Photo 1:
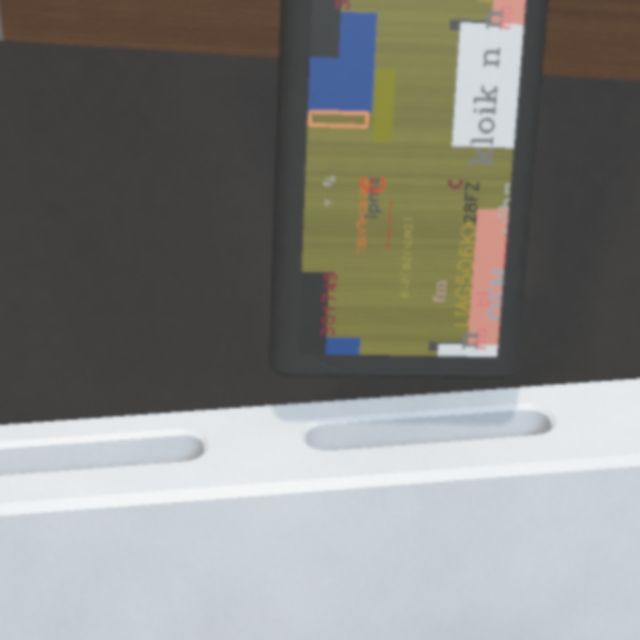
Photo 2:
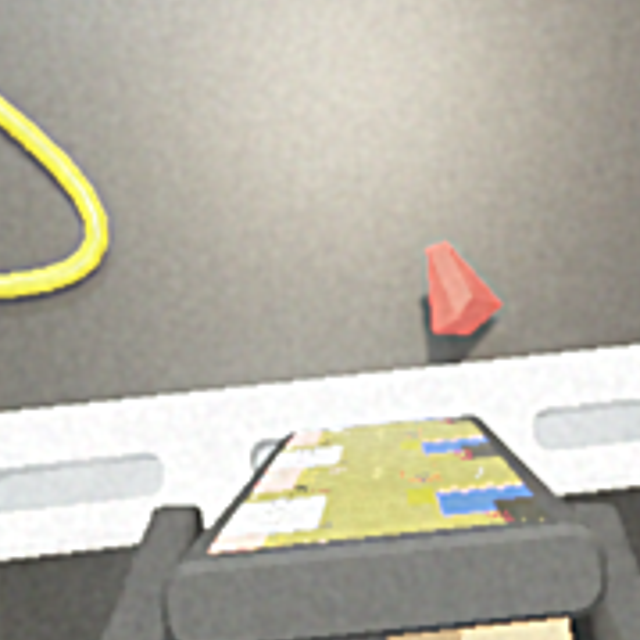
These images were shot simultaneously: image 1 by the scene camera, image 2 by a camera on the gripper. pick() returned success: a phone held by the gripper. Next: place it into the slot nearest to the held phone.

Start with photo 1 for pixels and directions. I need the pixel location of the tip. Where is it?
[393, 371]
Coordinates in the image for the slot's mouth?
[429, 426]
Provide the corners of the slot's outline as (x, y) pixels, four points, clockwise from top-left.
[303, 422], [545, 404], [556, 431], [308, 450]
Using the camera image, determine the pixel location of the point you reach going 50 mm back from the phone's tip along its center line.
[408, 110]
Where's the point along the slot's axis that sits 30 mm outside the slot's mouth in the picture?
[430, 288]
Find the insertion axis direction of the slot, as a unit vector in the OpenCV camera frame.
[0.01, 0.84, 0.54]
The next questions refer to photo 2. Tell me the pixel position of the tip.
[384, 444]
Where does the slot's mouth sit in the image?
[351, 451]
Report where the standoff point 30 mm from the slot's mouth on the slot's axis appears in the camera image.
[356, 443]
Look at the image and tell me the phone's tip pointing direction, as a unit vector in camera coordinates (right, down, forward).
[0.00, -0.04, 1.00]
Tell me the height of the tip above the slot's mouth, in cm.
1.30 cm
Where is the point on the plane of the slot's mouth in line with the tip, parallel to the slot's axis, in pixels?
[380, 447]
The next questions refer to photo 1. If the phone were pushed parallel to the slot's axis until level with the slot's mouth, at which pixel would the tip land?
[393, 430]
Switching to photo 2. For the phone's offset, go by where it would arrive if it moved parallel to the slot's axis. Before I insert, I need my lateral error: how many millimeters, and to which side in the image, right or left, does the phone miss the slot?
7.0 mm, right
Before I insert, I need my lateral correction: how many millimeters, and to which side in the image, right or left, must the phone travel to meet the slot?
7.0 mm, left
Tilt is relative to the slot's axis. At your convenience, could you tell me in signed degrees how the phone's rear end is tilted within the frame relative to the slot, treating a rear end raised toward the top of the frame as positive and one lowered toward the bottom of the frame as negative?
-10°
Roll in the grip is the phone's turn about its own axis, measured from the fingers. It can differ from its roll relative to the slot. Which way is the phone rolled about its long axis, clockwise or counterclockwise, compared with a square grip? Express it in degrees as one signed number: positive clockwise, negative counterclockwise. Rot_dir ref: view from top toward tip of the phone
-6
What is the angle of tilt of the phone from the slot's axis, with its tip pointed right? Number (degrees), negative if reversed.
4
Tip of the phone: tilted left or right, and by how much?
Right by 4°
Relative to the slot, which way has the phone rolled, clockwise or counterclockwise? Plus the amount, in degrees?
0 degrees
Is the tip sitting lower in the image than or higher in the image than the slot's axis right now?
Higher
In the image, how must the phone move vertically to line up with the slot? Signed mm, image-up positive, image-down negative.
-1.0 mm
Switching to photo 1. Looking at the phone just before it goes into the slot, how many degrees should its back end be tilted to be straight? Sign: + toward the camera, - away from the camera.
+10°
